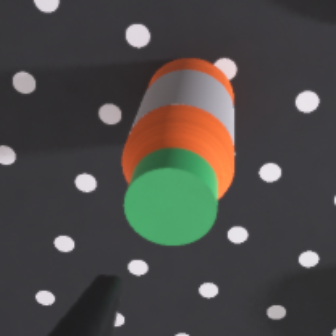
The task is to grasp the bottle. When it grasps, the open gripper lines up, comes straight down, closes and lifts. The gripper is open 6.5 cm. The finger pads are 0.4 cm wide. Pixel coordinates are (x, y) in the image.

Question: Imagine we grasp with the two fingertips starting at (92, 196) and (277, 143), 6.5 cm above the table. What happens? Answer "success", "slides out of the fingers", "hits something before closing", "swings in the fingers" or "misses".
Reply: success
